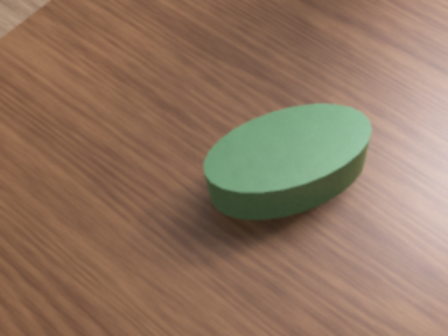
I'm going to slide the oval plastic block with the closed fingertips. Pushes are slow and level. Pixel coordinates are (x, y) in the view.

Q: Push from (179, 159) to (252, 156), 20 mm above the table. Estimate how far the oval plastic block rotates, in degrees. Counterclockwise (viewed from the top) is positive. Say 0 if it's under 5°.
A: 0
